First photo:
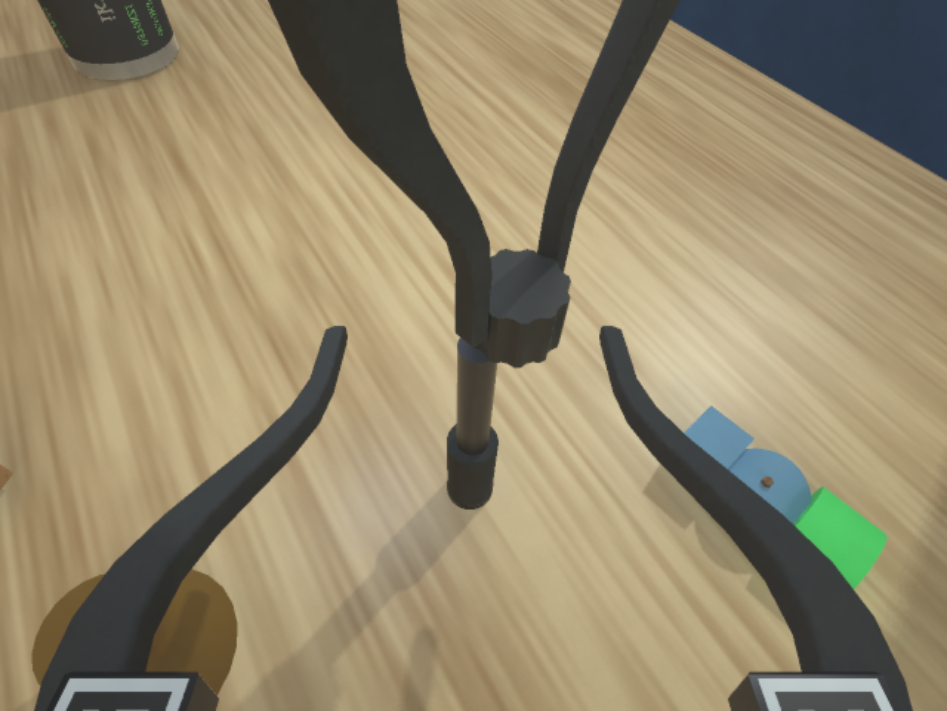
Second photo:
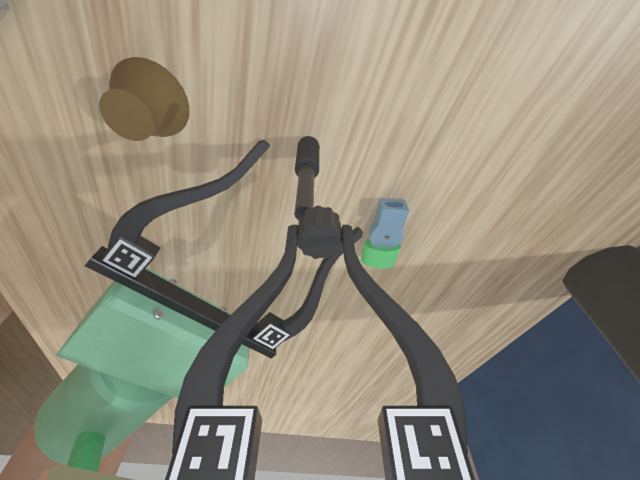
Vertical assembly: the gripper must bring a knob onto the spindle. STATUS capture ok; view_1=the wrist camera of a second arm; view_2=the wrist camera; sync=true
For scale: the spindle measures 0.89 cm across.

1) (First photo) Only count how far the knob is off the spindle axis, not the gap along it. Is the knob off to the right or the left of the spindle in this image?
The right
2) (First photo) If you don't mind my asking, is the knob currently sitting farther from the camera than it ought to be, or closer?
farther
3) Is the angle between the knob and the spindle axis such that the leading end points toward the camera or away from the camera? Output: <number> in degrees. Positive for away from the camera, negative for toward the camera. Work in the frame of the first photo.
0
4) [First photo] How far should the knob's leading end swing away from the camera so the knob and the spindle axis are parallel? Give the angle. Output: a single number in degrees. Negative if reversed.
0
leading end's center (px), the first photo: [514, 329]
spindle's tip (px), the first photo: [478, 345]
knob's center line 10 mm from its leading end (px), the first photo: [518, 297]
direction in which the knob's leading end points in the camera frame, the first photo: [-0.03, 0.59, 0.80]
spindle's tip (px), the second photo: [303, 214]
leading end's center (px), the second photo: [319, 223]
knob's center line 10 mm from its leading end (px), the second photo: [319, 237]
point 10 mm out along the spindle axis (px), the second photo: [302, 227]
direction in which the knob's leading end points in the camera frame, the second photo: [0.00, -0.65, 0.76]
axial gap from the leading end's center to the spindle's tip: 2.1 mm
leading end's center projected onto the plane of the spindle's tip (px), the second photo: [319, 220]
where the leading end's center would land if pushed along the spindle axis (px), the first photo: [513, 335]
